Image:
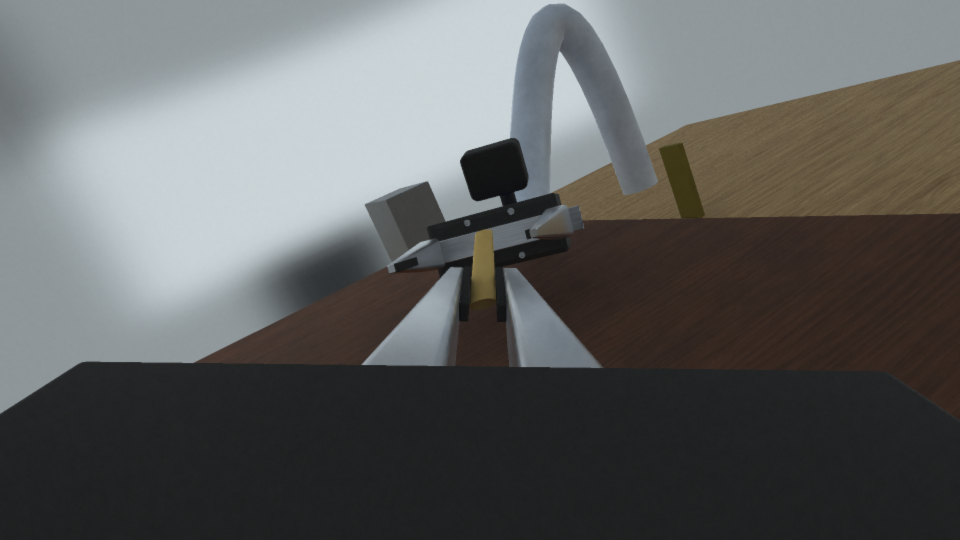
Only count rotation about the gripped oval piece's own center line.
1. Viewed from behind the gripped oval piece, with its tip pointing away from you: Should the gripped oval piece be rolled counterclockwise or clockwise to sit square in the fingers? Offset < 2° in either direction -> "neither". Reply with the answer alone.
clockwise

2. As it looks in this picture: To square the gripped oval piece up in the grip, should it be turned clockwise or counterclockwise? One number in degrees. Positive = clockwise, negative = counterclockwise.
15

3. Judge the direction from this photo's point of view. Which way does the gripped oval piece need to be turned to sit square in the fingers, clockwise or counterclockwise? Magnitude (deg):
clockwise, 15°

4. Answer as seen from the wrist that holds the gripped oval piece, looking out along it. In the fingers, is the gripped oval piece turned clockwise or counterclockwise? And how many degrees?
counterclockwise, 15°
